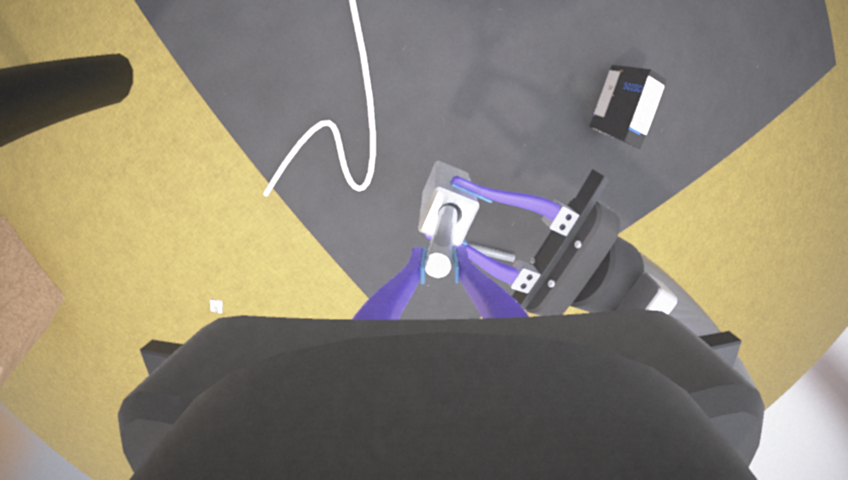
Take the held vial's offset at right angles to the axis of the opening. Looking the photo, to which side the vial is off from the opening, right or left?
Left
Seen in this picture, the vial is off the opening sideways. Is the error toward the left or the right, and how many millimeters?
Toward the left, 1 mm
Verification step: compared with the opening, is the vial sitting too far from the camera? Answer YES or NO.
NO
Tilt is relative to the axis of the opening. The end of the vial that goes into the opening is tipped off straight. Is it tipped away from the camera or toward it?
away
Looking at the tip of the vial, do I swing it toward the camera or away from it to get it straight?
Toward
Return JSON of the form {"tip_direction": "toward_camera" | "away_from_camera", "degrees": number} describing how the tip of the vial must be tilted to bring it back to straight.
{"tip_direction": "toward_camera", "degrees": 3.0}
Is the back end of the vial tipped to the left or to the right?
left
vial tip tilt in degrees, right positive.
5.0
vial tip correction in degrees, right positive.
-5.0
